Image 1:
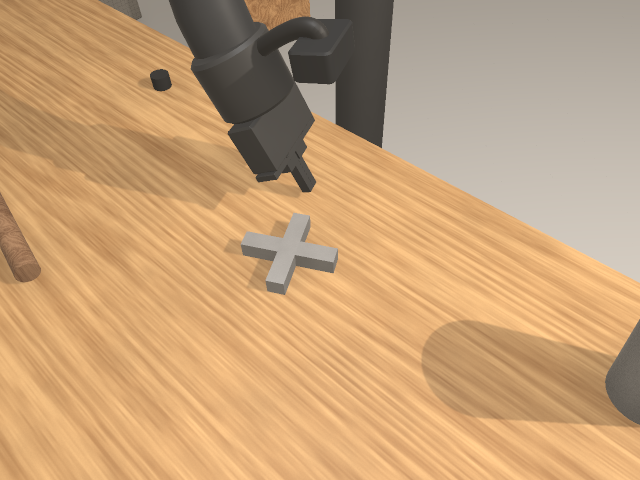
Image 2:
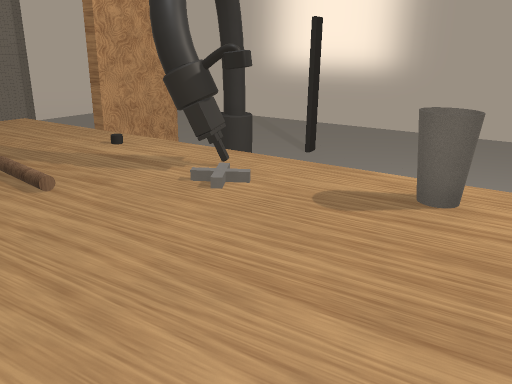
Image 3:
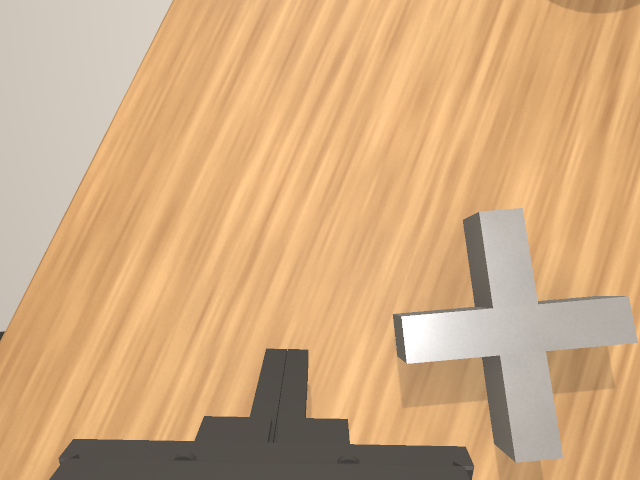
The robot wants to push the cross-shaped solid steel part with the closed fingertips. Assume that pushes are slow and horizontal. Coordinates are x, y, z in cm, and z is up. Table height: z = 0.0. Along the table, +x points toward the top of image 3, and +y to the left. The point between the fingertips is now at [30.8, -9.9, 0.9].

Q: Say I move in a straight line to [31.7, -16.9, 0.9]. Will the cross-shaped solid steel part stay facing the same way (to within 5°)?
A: Yes

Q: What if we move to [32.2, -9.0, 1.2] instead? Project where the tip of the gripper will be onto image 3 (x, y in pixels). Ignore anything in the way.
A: [262, 316]

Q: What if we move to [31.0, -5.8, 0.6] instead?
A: [169, 352]
